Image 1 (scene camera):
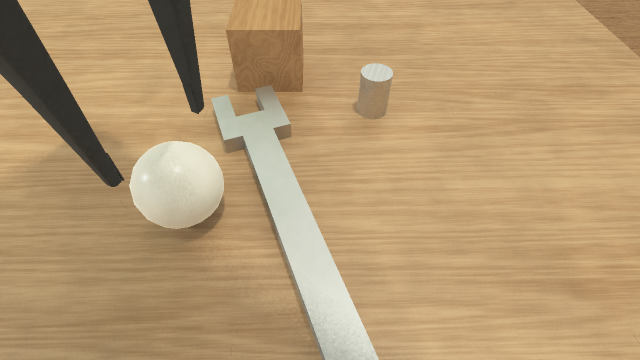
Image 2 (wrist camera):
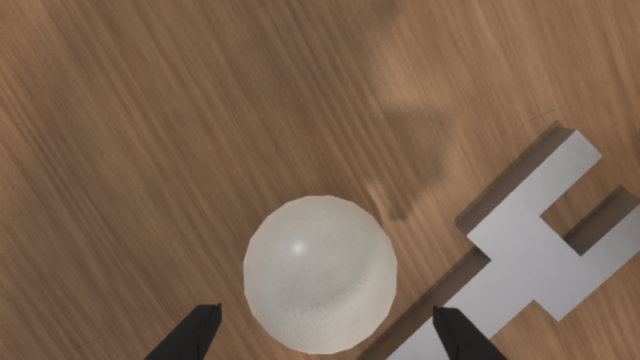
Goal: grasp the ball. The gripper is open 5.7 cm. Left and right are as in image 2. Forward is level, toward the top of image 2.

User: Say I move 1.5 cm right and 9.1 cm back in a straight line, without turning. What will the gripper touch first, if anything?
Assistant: Nothing
